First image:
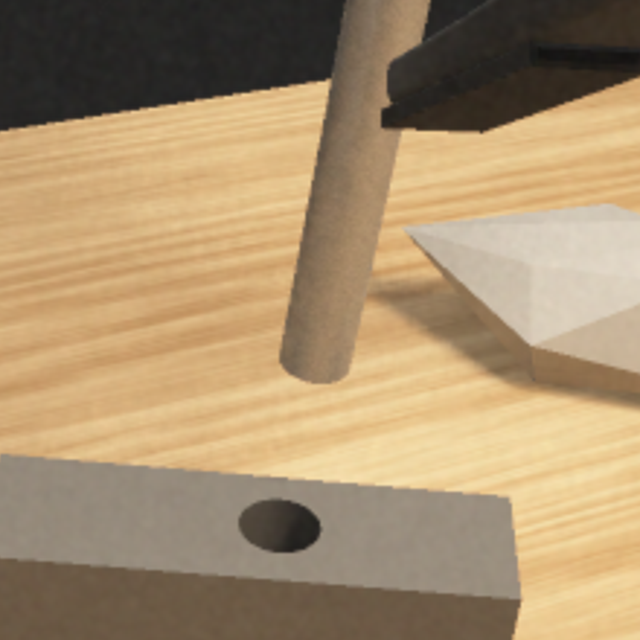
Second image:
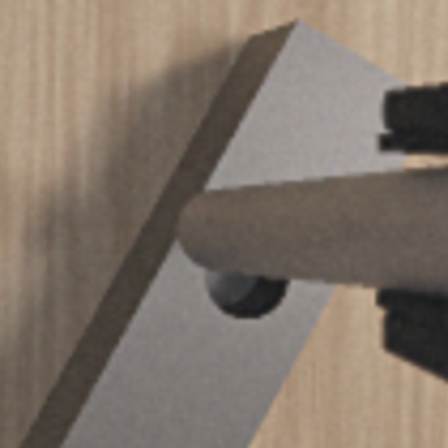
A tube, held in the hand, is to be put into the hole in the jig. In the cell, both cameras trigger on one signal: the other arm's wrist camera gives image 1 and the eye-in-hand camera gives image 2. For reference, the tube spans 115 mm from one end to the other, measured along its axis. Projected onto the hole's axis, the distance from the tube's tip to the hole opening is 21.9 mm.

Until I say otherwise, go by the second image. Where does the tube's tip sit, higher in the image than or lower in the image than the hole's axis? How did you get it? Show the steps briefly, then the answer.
Tip at (217, 230), hole at (247, 276)
Gap along the axis ≈ 21.9 mm
Pushed straight in, it lands at (193, 223)
Its miss has a component of 53.7 px up in the image
Scale that way ≈ 7.4 px/mm
Offset = 53.7 / 7.4 = 7.3 mm
So: Higher
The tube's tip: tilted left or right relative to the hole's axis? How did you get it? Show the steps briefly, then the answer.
Tip at (217, 230)
50 mm back along its center line: (315, 230)
If it were straight, that would be at (292, 251)
The difference has a component of 23.5 px right
At about 9.89 px/mm, that's 23.5 / 9.89 = 2.4 mm
Its back end leans asin(2.4 / 50) = 3° that way, so its tip points left
So: Left
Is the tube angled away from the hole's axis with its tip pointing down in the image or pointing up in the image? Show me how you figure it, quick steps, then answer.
Tip at (217, 230)
50 mm back along its center line: (315, 230)
If it were straight, that would be at (292, 251)
The difference has a component of 20.9 px up in the image
At about 10.17 px/mm, that's 20.9 / 10.17 = 2.1 mm
Its back end leans asin(2.1 / 50) = 2° that way, so its tip points down in the image
So: Down
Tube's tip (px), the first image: (314, 361)
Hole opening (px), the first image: (279, 525)
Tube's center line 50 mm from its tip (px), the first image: (379, 44)
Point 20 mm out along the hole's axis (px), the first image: (293, 413)
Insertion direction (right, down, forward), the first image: [-0.11, 0.79, 0.60]
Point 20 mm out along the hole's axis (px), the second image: (273, 286)
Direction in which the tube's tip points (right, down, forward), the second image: [-0.26, 0.05, 0.96]
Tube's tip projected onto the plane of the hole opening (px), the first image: (299, 482)
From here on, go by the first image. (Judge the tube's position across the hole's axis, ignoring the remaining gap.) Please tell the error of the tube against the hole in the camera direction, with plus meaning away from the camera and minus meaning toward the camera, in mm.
+10.2 mm
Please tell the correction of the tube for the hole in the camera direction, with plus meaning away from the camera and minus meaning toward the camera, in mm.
-10.2 mm
